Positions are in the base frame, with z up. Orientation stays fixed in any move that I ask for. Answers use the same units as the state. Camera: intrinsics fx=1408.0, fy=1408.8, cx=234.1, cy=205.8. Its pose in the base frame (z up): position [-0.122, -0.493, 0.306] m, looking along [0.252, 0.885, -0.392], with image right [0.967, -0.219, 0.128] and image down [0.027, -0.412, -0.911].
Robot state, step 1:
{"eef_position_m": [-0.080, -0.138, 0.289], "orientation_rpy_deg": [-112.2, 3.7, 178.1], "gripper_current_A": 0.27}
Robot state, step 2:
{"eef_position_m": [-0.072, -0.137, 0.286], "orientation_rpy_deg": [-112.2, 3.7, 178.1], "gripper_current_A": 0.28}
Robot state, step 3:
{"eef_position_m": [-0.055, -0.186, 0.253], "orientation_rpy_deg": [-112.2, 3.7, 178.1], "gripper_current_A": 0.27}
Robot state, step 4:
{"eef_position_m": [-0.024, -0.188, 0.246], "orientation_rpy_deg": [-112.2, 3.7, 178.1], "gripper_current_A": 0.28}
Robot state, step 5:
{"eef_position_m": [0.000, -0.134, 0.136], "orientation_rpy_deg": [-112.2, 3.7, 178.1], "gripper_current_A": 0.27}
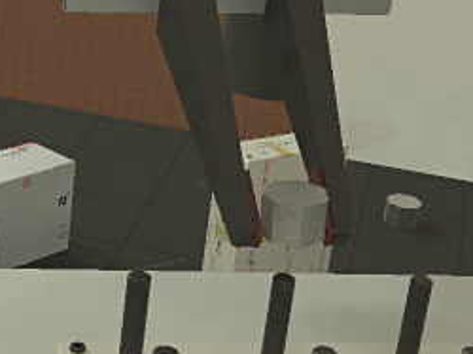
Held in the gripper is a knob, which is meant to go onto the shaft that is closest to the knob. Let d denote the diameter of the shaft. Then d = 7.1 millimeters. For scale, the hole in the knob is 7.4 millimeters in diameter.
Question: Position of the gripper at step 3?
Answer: [-0.055, -0.186, 0.253]
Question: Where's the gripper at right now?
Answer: [0.000, -0.134, 0.136]
